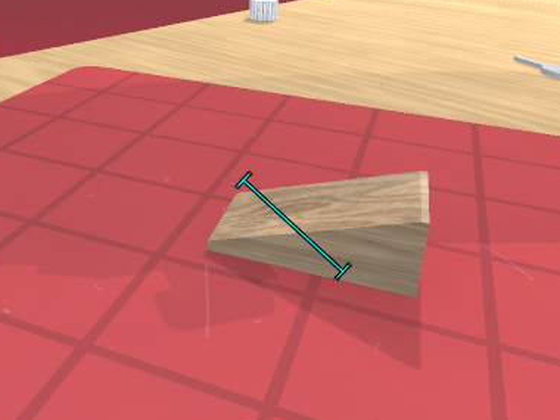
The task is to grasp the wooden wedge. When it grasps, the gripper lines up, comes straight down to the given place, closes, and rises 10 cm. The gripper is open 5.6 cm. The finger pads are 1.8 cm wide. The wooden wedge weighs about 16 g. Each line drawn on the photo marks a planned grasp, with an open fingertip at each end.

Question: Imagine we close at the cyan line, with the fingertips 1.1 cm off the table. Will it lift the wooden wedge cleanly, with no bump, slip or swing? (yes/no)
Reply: no
